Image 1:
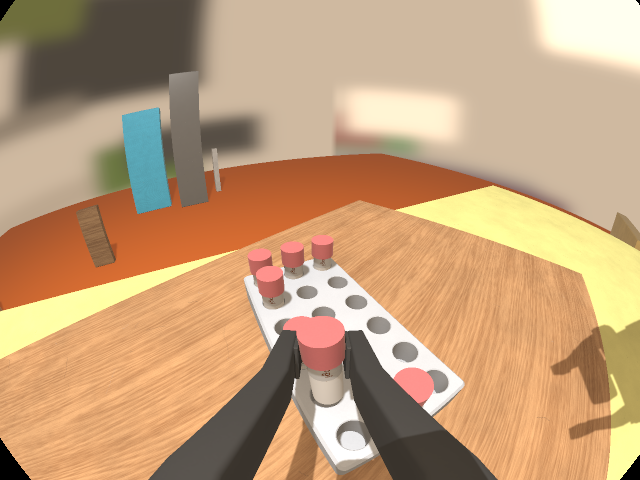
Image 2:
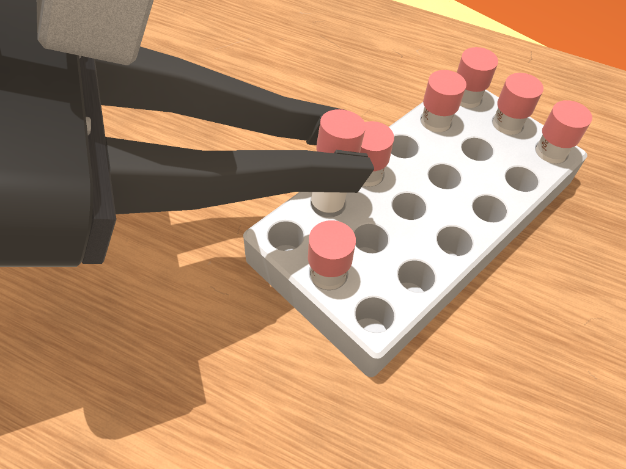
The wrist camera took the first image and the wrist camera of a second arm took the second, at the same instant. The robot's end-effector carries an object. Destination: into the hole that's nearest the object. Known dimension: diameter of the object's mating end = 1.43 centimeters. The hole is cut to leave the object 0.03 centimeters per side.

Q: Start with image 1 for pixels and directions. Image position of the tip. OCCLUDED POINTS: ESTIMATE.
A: [328, 393]
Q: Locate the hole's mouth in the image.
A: [326, 393]
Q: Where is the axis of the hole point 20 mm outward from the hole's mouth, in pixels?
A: [326, 373]
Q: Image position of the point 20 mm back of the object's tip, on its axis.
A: [325, 368]
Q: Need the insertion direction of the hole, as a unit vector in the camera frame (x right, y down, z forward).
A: [-0.01, 0.90, 0.43]
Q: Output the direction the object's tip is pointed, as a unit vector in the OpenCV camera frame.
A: [0.07, 0.94, 0.33]
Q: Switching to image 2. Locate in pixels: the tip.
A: [327, 202]
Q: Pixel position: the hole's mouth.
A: [328, 202]
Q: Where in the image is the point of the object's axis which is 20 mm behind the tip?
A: [334, 167]
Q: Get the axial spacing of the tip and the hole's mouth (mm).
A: 2.0 mm
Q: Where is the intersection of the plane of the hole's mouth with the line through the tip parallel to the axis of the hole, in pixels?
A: [327, 204]
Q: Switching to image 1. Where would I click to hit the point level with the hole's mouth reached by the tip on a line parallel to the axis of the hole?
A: [328, 394]
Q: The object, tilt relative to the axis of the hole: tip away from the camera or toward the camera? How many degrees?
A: Toward, 6°
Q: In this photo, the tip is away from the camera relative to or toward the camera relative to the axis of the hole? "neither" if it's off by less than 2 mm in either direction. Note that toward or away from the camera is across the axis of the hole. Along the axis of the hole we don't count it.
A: neither
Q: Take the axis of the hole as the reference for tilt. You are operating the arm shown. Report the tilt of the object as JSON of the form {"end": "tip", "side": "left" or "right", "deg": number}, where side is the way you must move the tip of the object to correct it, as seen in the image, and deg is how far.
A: {"end": "tip", "side": "left", "deg": 5}
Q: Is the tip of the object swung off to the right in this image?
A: Yes.
